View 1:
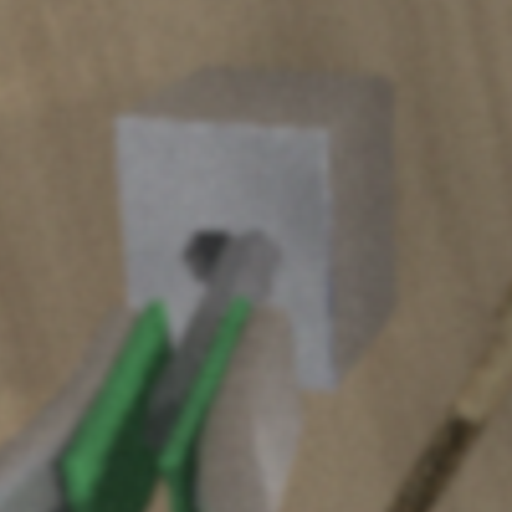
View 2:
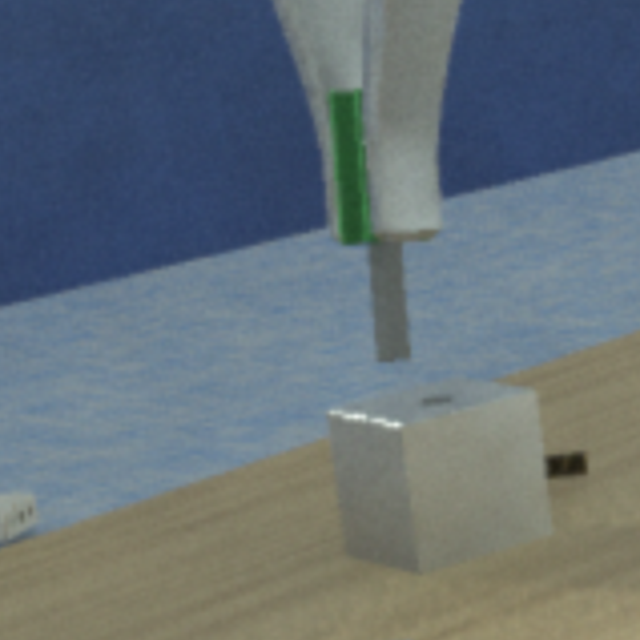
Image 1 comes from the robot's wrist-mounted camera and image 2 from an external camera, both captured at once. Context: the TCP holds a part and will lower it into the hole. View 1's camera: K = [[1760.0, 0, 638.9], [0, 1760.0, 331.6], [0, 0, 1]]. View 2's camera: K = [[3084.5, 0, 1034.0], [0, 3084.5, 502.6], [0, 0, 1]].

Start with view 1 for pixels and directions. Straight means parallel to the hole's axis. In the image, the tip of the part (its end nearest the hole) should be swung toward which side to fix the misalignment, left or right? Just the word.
right

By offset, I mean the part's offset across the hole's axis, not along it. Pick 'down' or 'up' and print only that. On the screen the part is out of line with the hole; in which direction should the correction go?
down

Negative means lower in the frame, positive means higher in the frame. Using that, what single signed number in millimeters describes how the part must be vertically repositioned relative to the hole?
-3.4 mm

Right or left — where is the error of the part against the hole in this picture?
Right

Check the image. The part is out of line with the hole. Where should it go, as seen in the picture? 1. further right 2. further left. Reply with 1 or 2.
2

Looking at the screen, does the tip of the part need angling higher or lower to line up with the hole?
Lower

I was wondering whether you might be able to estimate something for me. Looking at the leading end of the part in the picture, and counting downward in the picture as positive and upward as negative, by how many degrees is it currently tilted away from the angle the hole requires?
-8°

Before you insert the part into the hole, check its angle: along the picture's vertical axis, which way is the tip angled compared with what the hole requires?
Up

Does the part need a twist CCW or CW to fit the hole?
It needs a 15° twist CW.

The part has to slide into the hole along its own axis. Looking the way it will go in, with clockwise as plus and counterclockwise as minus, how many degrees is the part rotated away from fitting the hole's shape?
-15°
